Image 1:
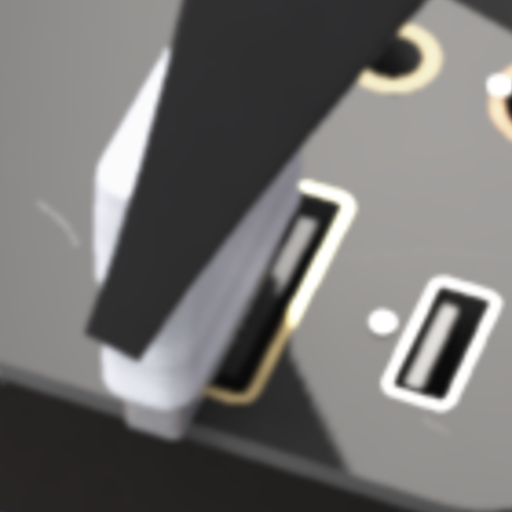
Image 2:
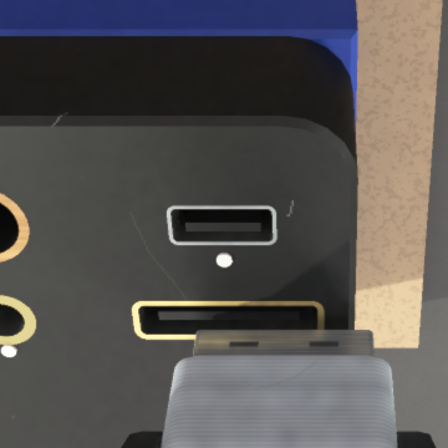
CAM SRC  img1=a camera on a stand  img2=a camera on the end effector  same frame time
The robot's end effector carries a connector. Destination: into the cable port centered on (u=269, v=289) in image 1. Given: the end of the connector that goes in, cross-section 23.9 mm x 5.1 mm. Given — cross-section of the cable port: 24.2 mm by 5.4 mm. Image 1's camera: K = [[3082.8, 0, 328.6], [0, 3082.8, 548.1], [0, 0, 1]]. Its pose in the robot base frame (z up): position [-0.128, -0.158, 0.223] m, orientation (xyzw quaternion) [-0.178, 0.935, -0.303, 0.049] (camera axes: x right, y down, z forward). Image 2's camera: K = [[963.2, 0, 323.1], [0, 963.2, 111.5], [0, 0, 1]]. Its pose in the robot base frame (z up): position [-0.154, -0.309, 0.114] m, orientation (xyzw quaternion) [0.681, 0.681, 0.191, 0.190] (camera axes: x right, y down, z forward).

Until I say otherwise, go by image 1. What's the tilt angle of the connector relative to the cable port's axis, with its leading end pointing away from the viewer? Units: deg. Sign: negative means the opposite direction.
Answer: 0

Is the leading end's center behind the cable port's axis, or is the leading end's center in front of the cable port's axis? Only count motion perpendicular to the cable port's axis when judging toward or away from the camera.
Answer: in front

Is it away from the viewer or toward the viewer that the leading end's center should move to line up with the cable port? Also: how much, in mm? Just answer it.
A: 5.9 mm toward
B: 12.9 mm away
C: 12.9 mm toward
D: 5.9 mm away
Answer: D

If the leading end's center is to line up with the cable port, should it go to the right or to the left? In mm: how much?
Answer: right, 5.5 mm

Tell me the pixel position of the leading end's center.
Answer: (206, 332)

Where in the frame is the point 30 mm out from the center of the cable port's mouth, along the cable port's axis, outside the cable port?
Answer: (269, 45)

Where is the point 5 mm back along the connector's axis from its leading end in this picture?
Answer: (205, 295)

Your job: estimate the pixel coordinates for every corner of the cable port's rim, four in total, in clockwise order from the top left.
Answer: (291, 186), (347, 202), (245, 398), (187, 380)

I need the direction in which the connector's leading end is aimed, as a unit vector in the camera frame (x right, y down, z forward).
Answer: [-0.02, 0.58, 0.81]

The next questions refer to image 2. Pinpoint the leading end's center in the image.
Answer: (285, 342)

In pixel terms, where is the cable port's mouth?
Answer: (228, 320)

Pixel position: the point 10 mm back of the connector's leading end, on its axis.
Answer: (282, 399)

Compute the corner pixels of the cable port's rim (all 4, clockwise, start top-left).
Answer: (137, 305), (318, 305), (318, 334), (141, 334)

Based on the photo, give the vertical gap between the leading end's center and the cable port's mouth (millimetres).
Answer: 1.3 mm

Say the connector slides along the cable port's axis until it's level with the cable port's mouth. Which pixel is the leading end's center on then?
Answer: (285, 335)

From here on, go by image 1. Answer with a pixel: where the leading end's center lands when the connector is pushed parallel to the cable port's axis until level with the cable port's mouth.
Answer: (206, 342)

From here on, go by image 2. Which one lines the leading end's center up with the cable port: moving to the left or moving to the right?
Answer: left

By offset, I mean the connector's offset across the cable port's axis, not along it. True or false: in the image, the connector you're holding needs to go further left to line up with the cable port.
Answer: True

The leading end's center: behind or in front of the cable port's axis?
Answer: behind

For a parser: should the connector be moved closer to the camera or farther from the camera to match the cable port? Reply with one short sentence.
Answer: It should be moved closer to the camera.
